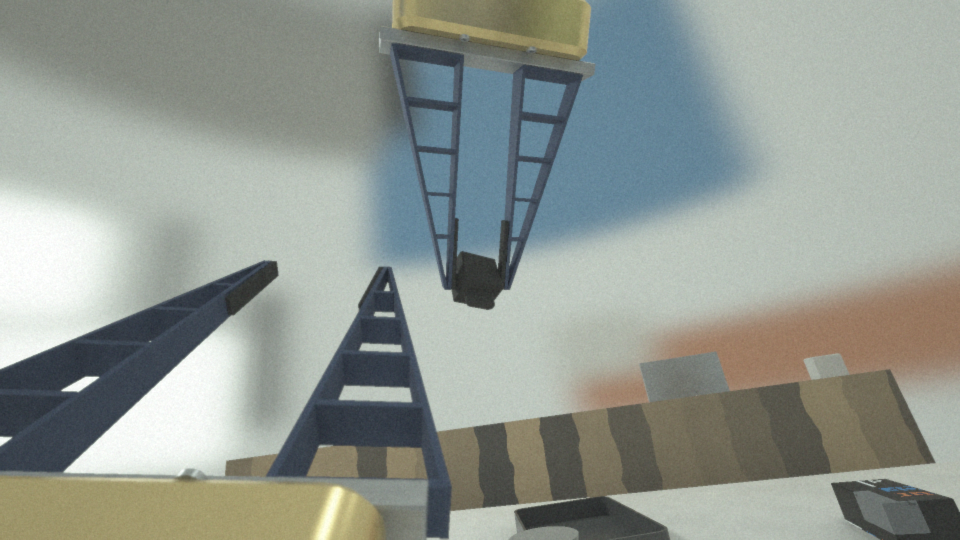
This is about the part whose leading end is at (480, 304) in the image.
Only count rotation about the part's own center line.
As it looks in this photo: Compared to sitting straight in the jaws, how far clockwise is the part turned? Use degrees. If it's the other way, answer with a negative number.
16
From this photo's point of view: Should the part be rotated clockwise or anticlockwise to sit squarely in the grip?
Anticlockwise
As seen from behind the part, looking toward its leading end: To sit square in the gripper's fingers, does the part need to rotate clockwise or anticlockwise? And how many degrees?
Clockwise, 16 degrees
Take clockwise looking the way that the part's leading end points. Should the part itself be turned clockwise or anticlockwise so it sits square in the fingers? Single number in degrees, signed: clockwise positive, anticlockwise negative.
16
